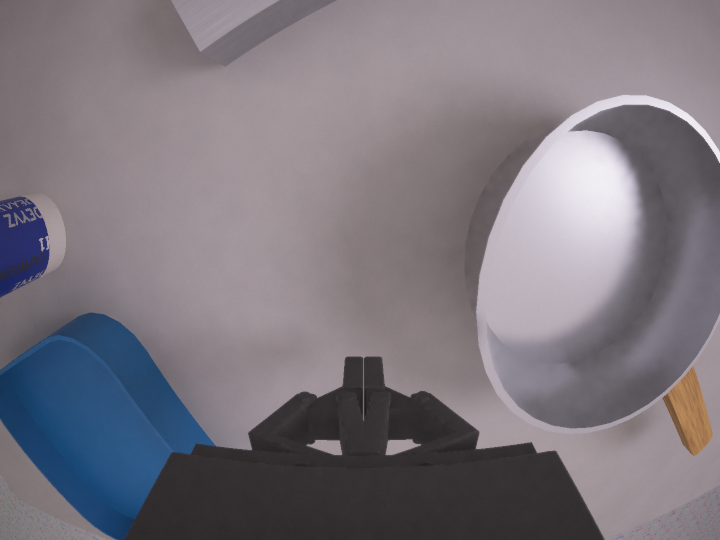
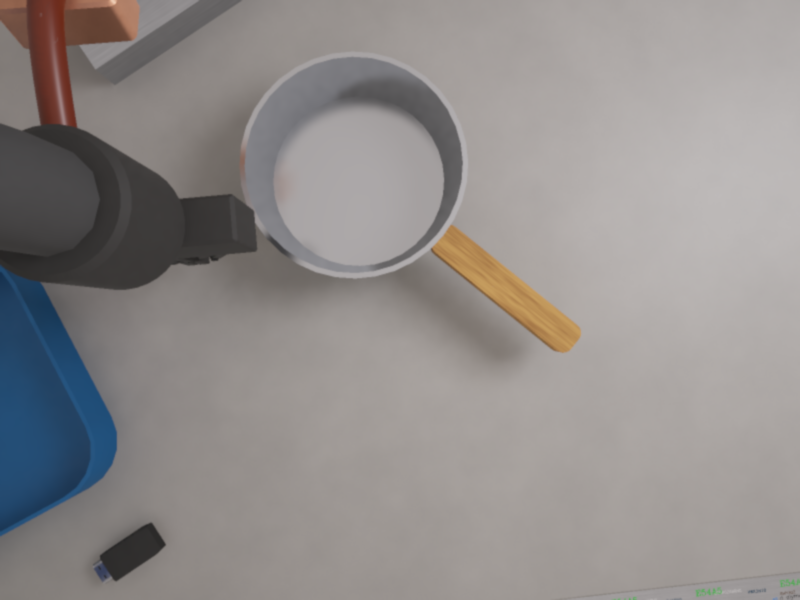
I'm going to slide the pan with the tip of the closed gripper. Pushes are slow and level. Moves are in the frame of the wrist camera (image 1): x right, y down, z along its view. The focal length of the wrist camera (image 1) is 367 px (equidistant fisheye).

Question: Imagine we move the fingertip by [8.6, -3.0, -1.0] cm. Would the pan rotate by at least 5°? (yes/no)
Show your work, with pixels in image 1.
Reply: The push goes from [363, 374] to [558, 305].
In image 1, it goes mostly right.
The center of mass is at [607, 273]. Projected to the push's height, it's at [620, 281].
The push's line passes through the center of mass.
Pushing right, through the center of mass, slides it with almost no turn.
Answer: no

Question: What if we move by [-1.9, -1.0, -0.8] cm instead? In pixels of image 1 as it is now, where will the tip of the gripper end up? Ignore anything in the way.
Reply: [317, 355]

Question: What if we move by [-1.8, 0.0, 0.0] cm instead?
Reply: [323, 373]

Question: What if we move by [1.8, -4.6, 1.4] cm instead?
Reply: [403, 267]

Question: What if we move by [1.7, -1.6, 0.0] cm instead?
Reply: [403, 337]

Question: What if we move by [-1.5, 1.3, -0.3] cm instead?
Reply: [328, 402]

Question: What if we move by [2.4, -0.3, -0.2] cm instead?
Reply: [418, 368]
